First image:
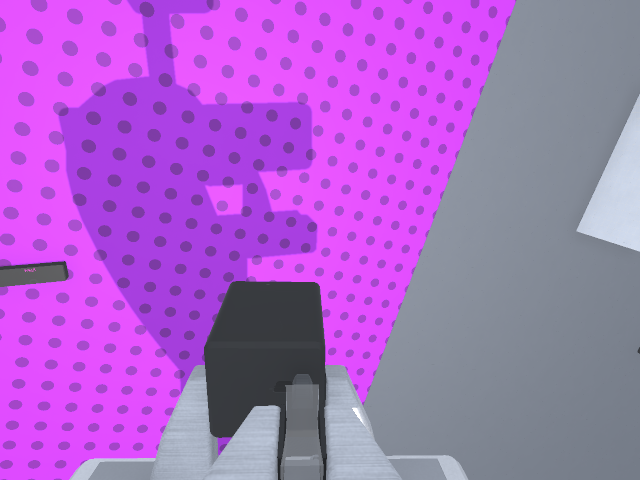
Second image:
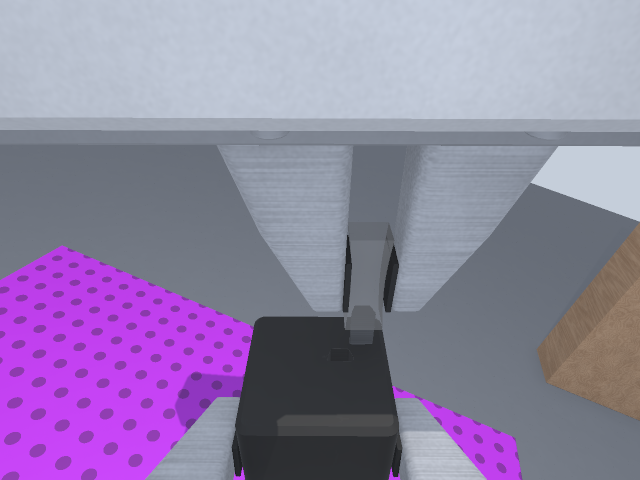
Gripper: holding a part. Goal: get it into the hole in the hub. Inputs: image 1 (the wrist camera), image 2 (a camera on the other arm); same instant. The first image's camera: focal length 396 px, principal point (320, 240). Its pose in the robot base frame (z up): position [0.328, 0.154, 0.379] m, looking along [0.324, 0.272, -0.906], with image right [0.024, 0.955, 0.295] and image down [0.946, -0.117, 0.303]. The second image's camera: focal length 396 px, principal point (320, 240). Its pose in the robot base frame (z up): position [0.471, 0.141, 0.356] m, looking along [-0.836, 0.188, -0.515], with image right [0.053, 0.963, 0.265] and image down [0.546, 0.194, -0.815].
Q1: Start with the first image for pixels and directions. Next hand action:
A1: Shift the part 5.1 mm to the left and 3.9 mm further from the camera. Then slide it straight in.
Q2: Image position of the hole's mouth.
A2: (284, 386)
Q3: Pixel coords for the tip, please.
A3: (302, 378)
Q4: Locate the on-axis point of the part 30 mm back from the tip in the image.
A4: (302, 469)
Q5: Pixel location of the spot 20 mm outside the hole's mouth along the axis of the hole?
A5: (280, 441)
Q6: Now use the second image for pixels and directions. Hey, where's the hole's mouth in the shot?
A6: (340, 354)
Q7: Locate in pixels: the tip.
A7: (360, 339)
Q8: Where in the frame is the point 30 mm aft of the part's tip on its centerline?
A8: (369, 240)
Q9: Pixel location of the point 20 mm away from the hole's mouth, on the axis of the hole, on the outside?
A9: (343, 292)
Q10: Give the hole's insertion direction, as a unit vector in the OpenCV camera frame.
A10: [-0.01, 0.84, 0.55]
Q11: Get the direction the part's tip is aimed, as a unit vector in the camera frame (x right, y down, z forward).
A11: [-0.01, 0.84, 0.55]
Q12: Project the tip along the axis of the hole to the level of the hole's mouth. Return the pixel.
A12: (360, 342)
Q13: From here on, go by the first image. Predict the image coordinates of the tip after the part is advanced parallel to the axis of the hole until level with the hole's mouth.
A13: (302, 375)
